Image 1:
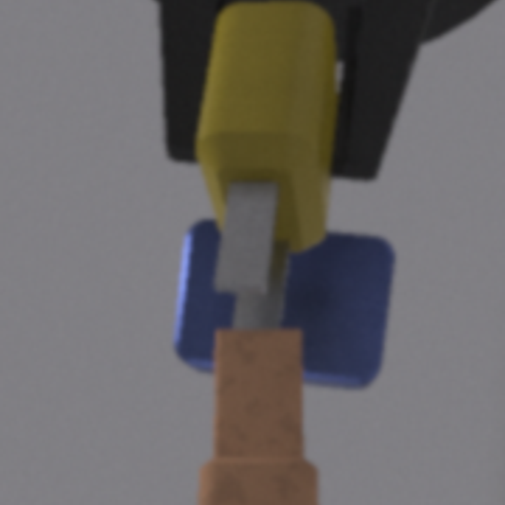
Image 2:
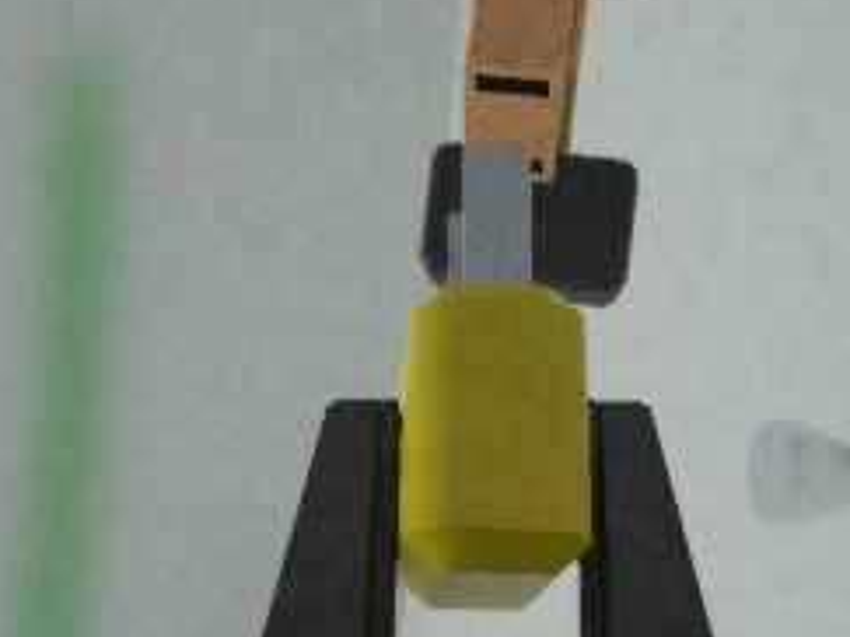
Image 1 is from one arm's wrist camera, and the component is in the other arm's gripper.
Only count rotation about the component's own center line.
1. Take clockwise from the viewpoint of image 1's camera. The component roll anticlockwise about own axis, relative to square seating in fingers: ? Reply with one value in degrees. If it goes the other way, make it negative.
8
